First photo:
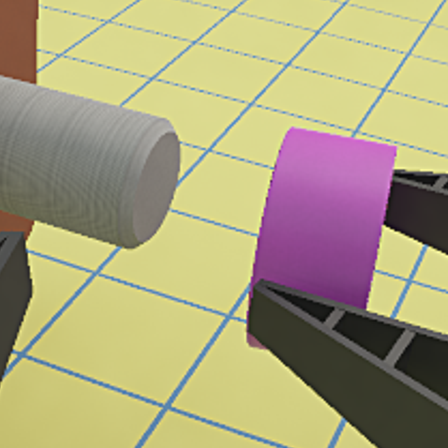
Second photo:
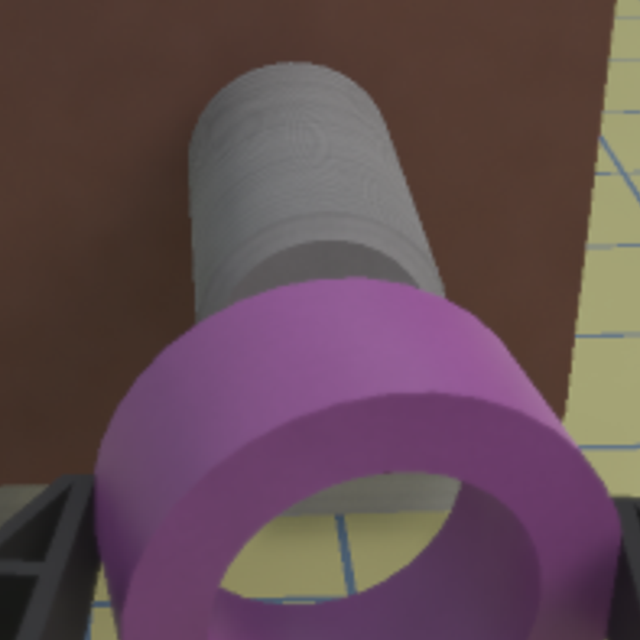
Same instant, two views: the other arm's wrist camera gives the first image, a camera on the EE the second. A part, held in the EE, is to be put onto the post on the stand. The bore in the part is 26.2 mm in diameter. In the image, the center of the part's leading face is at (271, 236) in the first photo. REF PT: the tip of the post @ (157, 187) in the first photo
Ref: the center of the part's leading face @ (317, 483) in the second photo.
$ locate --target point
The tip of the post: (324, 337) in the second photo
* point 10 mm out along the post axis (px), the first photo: (208, 201)
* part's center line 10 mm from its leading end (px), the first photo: (326, 247)
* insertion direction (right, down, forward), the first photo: [-0.93, -0.27, 0.26]
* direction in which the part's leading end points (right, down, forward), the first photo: [-0.97, -0.19, 0.15]
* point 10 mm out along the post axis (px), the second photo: (334, 388)
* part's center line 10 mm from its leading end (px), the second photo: (346, 550)
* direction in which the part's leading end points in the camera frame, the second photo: [-0.16, -0.52, 0.84]
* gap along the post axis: 23.3 mm
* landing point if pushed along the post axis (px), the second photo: (296, 353)
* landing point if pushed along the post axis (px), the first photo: (151, 202)
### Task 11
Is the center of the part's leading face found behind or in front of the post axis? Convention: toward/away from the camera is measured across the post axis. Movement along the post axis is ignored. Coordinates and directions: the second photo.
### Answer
behind
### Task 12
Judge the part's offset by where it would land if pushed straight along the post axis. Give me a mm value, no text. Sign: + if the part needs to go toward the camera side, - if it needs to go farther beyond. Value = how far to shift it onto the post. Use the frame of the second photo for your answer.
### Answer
1.2
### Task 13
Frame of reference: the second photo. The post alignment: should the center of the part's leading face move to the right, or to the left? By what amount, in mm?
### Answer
right, 3.0 mm
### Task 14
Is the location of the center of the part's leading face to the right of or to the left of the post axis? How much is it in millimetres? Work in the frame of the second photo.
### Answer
left, 3.0 mm
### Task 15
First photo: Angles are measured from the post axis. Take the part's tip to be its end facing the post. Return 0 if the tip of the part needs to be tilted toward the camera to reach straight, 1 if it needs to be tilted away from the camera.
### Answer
1
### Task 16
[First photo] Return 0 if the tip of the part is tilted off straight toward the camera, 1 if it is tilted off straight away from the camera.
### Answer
0
